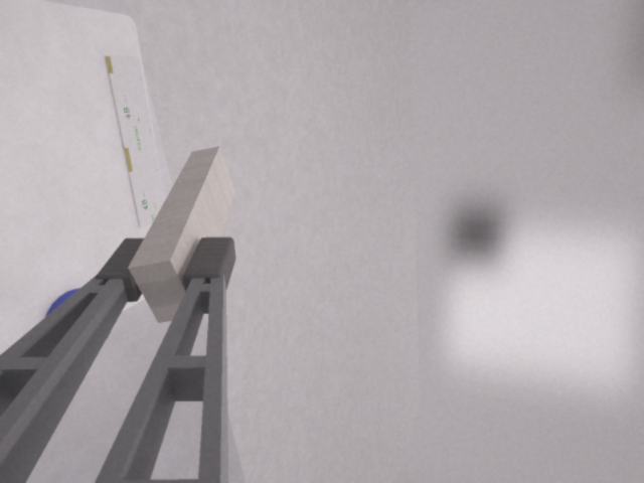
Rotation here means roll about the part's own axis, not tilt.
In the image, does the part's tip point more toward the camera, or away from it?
Away
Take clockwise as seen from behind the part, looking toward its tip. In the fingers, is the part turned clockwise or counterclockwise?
Counterclockwise
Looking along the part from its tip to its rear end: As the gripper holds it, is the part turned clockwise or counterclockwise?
Clockwise
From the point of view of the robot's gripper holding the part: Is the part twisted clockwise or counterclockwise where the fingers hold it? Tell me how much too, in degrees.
Counterclockwise, 11 degrees
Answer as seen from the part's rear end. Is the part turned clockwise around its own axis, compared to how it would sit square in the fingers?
No
